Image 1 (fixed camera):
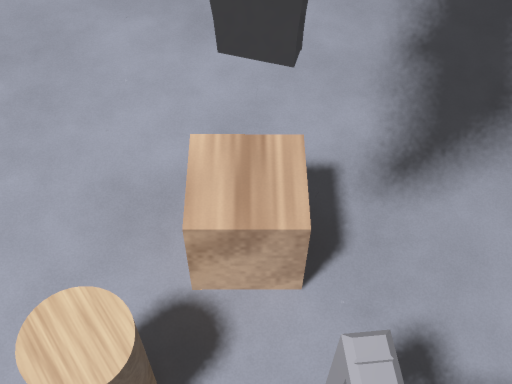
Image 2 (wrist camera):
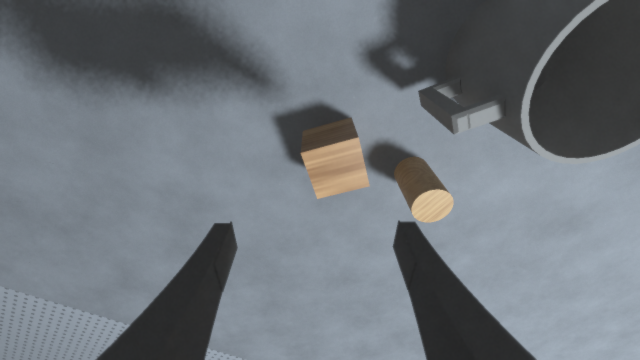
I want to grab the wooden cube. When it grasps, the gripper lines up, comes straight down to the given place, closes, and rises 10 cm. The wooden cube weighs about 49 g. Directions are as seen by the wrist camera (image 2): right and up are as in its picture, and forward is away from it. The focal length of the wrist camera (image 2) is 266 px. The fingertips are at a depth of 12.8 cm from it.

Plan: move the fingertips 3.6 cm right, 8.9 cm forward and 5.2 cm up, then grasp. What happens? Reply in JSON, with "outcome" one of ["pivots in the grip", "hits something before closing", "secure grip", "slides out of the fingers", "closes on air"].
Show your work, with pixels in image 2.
Open fingertips: [314, 148] and [408, 148]
Their height above the table: 2.2 cm
Way in: a finger hits the wooden cube at [314, 170].
Answer: {"outcome": "hits something before closing"}

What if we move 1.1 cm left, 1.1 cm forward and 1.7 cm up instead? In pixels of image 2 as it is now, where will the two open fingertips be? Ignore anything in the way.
[219, 198] and [367, 198]

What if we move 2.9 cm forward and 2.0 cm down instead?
[250, 259] and [381, 258]

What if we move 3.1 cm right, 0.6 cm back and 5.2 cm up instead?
[299, 124] and [466, 124]

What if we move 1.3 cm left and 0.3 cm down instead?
[208, 240] and [368, 239]
